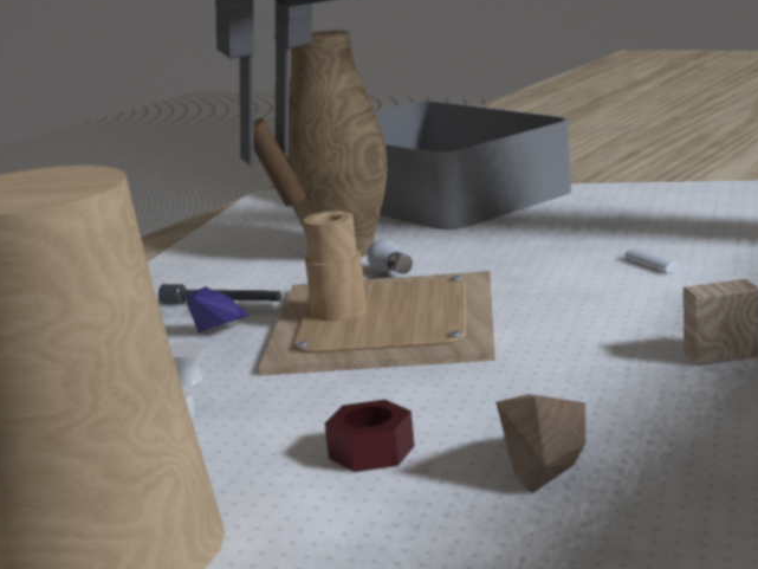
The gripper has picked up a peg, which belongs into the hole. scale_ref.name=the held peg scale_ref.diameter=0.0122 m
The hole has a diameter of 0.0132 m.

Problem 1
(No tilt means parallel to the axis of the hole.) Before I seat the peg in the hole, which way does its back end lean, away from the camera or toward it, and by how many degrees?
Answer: Toward the camera, by 8 degrees.
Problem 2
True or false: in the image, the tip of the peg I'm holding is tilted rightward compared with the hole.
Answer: True
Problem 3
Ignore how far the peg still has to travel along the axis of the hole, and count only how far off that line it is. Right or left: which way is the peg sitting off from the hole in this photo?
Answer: left
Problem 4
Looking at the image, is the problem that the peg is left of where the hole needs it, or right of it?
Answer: It's left of it.
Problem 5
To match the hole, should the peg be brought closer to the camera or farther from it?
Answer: Farther
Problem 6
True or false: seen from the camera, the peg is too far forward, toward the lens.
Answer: True
